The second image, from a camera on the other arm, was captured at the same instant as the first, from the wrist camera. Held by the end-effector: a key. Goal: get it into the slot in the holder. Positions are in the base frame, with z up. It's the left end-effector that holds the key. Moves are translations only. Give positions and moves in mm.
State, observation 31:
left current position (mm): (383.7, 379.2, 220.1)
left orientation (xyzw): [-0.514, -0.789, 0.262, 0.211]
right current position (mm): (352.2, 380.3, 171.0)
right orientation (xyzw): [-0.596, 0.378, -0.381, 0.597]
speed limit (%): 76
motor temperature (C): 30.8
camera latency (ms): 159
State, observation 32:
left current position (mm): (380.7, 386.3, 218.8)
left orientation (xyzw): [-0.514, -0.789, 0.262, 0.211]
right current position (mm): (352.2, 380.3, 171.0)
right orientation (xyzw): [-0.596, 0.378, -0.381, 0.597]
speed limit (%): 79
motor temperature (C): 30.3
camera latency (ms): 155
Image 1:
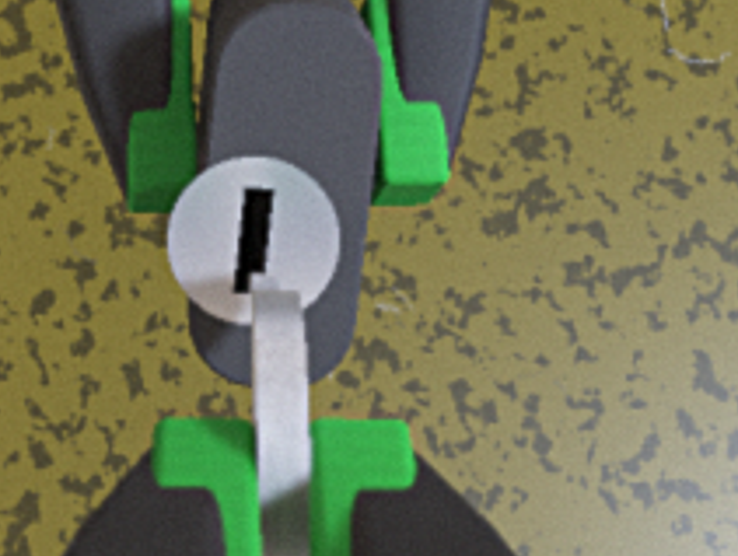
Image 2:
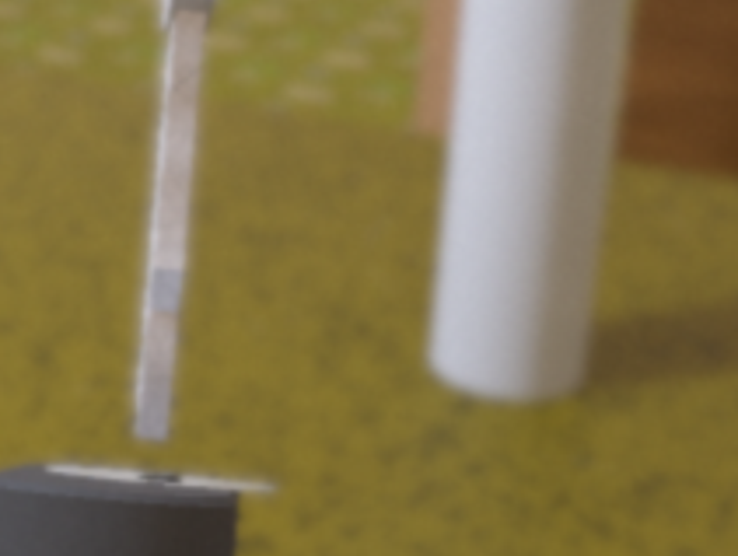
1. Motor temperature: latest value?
30.3 C
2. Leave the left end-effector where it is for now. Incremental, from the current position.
(0.0, 0.0, 0.0)
